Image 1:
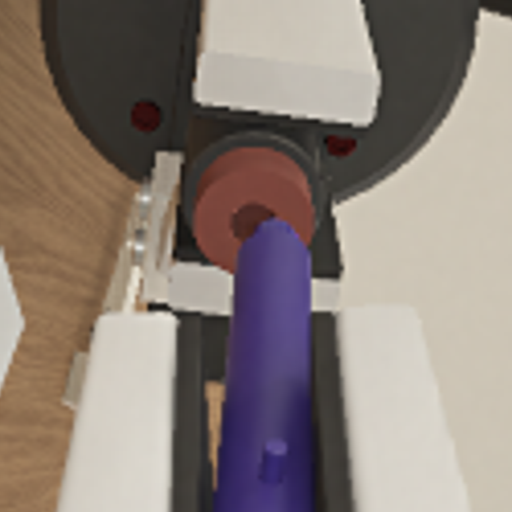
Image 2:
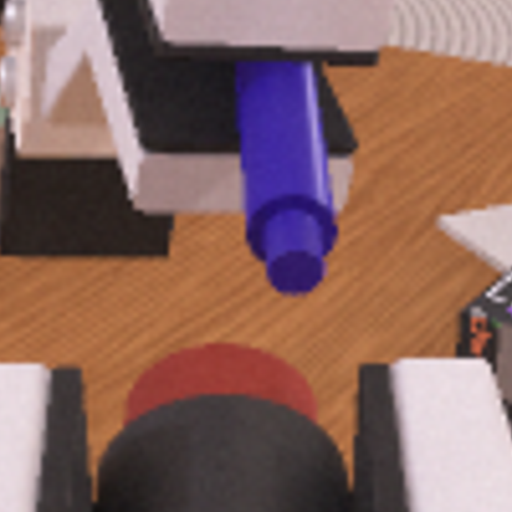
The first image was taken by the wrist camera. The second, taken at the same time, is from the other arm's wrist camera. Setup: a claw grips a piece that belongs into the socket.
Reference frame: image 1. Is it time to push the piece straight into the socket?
Not yet. Swing the piece's rear end 3° to the right, pivoting on its tip. Shift the piece 1.9 mm to the left and 5.0 mm away from the viewer. Then guide it straight in.

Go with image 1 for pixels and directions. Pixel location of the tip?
(274, 238)

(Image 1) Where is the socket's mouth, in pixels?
(253, 224)

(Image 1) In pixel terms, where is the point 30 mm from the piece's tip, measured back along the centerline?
(266, 432)

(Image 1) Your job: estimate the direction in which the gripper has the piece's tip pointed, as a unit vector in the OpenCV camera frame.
[0.01, -0.43, 0.90]

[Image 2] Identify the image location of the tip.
(295, 273)

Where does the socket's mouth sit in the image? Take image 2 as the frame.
(220, 417)

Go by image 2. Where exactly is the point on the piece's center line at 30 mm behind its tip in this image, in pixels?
(274, 70)

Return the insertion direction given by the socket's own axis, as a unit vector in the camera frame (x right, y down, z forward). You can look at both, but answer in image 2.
[0.03, 0.59, -0.80]

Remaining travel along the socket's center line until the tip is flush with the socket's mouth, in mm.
13.6 mm

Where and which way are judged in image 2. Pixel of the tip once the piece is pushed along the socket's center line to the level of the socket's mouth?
(305, 405)

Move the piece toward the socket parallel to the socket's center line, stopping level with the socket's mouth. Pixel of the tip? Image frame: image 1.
(270, 178)
